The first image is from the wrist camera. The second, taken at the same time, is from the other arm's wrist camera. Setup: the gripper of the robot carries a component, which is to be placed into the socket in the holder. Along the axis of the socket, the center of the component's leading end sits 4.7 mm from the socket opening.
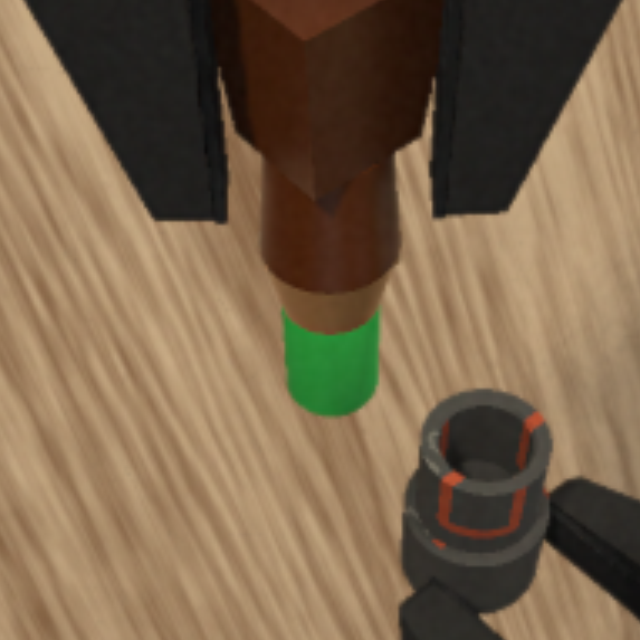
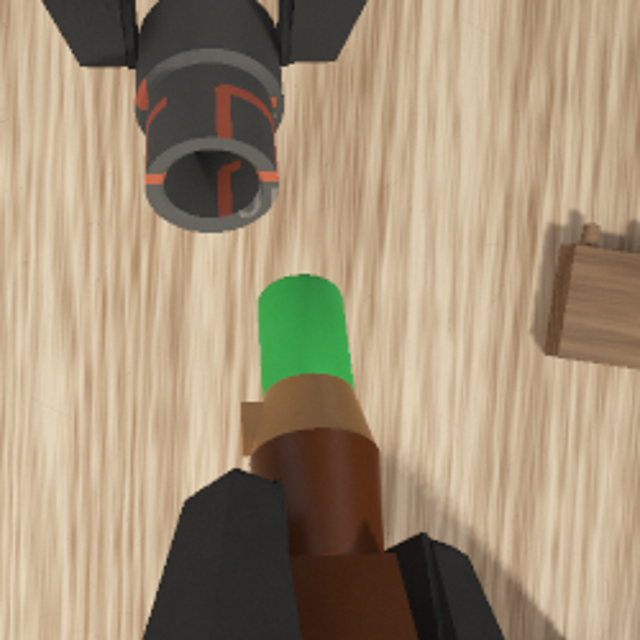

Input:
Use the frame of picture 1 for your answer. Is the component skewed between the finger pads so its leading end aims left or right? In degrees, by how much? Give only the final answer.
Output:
0 deg

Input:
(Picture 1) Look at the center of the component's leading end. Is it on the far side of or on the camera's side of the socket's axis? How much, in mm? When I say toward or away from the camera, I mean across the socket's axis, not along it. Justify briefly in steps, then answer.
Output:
Picture 1: leading end at (332, 382), socket at (486, 440)
Picture 2: leading end at (299, 300), socket at (211, 187)
Let g be the gap along the axis, d the offset away from picture 1's camera, and s the offset to the right in picture 1
s ≈ -18.8 mm
In picture 1 it looks 4.4 mm out along the axis: 0.6 g + 0.8 d + 0.08 s = 4.4
In picture 2 it looks 10.8 mm across the axis (right is positive): -0.7 d - 0.72 s = 10.8
Solving: g = 4.6 mm, d = 3.9 mm
So: far side, 3.9 mm
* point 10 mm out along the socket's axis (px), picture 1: (494, 388)
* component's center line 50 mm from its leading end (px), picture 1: (326, 16)
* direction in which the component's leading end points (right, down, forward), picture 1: [0.02, 0.52, 0.86]
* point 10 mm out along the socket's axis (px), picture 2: (213, 251)
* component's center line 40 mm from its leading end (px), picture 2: (328, 605)
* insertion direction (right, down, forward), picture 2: [-0.03, -0.79, 0.61]
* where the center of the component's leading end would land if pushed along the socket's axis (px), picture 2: (296, 272)
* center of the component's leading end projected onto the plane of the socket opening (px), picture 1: (332, 406)

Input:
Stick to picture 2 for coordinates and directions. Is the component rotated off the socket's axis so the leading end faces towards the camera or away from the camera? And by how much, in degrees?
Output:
0 deg

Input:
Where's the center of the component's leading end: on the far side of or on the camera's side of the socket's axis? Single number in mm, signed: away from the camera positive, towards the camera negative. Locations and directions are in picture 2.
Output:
16.5

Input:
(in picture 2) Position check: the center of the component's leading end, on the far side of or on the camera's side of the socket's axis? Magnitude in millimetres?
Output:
far side, 16.5 mm
